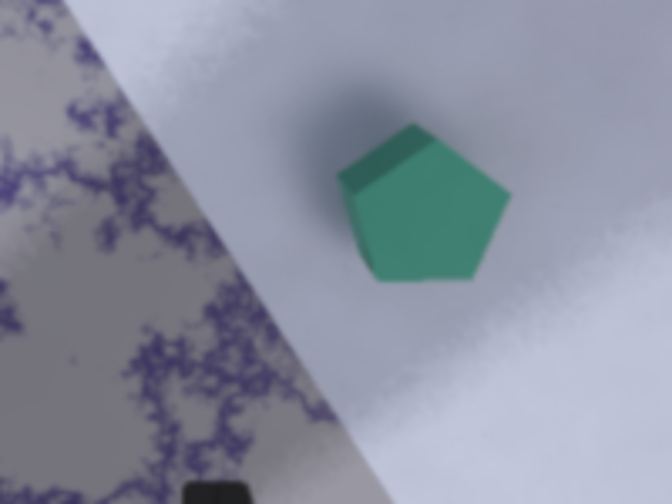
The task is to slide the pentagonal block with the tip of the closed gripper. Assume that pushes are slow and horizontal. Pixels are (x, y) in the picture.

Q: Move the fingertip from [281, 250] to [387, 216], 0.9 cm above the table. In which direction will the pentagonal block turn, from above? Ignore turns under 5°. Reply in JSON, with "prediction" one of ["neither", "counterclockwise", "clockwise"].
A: {"prediction": "neither"}
